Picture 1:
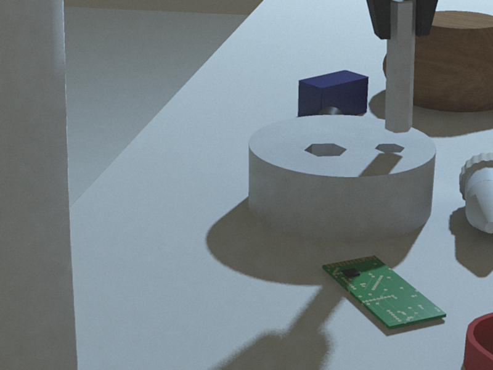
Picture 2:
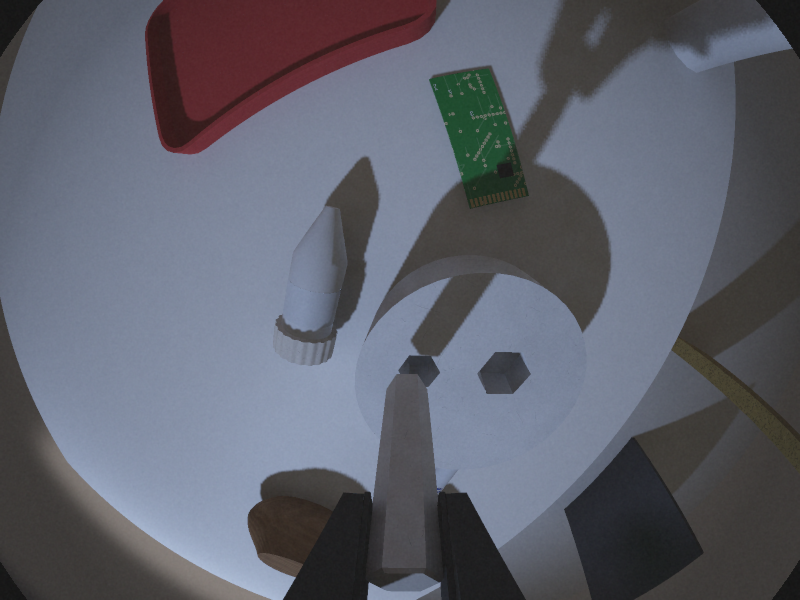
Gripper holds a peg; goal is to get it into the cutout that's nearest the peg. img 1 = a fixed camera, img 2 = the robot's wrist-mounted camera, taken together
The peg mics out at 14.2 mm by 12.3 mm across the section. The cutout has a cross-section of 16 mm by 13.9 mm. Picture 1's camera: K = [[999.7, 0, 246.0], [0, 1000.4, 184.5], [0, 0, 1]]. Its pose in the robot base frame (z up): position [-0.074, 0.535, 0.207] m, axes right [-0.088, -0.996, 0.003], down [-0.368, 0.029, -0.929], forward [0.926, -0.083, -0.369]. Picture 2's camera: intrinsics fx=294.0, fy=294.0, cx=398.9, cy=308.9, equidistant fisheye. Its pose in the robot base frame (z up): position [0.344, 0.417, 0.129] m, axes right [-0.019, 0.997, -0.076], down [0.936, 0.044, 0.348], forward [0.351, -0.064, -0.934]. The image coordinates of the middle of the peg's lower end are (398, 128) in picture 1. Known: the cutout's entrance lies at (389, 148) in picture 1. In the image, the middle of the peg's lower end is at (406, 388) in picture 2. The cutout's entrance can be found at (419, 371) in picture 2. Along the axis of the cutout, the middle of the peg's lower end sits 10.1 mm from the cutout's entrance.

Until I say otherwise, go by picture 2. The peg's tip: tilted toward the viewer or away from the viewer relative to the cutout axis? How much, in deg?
away, 3.4°
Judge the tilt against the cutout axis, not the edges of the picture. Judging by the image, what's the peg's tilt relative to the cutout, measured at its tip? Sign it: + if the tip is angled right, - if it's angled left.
-2.7°
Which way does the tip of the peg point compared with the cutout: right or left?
Left
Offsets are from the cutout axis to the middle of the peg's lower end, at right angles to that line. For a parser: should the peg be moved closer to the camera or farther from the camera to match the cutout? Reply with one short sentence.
It should be moved closer to the camera.
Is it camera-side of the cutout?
No.
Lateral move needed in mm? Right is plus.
4.1 mm
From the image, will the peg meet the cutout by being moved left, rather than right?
No
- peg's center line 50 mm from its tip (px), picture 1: (401, 34)
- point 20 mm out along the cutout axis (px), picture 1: (392, 111)
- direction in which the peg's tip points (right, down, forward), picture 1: [0.04, 0.90, 0.43]
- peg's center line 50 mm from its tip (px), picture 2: (405, 508)
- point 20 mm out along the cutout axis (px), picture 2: (418, 404)
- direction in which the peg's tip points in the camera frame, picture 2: [0.03, -0.30, 0.96]
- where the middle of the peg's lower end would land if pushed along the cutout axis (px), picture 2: (408, 372)
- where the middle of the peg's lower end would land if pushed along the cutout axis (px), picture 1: (397, 147)
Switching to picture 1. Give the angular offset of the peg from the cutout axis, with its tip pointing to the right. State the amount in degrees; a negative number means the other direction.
1.8
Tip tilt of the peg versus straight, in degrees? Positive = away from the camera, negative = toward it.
+3.9°
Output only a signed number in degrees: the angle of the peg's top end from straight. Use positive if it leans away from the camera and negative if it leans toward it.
-3.9
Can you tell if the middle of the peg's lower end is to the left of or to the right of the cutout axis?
right
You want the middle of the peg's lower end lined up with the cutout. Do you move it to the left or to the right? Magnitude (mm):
left, 3.8 mm
